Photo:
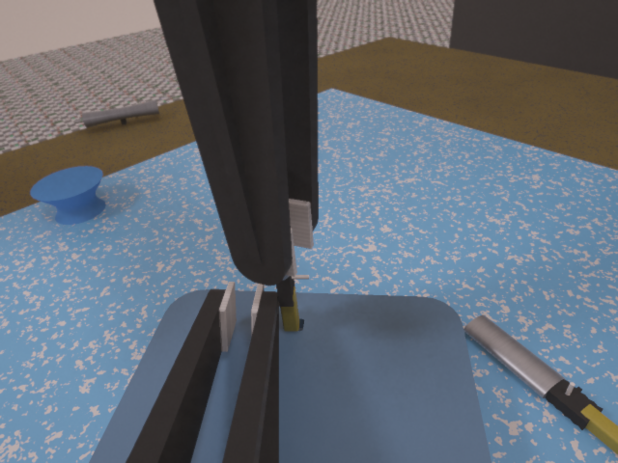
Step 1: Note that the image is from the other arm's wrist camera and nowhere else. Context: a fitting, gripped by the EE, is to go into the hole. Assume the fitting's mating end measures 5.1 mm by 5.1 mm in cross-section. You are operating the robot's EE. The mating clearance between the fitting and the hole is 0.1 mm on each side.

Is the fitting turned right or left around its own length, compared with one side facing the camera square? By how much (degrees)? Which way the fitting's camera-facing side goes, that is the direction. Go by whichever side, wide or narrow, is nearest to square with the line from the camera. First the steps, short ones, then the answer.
Across its leading end, its midline runs from (284, 325) to (299, 325)
Square to the camera, that would run from (284, 327) to (299, 324)
So it's rolled about 12° left
Answer: left, 12°
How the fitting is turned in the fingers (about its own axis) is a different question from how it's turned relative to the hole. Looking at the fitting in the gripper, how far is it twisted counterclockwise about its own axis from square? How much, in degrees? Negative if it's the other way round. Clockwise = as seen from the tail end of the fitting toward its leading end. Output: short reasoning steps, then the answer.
Across its leading end, its midline runs from (284, 325) to (299, 325)
Square in the fingers, that would run from (285, 323) to (298, 327)
So it's rolled about 19° counterclockwise
Answer: 19
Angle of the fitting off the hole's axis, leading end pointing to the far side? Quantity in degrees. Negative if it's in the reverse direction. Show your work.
If it were straight, the fitting would be seen about 41° from end-on
It's seen about 41° from end-on
Its tail end leans 41 - 41 = 0°
Answer: 0
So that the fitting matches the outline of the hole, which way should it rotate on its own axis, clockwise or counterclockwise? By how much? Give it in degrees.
clockwise, 4°
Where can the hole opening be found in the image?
(296, 324)
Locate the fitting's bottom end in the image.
(291, 325)
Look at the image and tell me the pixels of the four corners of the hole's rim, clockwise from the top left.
(289, 318), (304, 319), (302, 331), (287, 330)
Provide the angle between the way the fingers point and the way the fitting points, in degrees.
0°
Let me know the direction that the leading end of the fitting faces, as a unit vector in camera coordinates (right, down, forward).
[0.07, 0.80, 0.60]
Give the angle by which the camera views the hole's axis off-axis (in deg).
41°
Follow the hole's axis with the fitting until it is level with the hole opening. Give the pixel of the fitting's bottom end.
(292, 327)
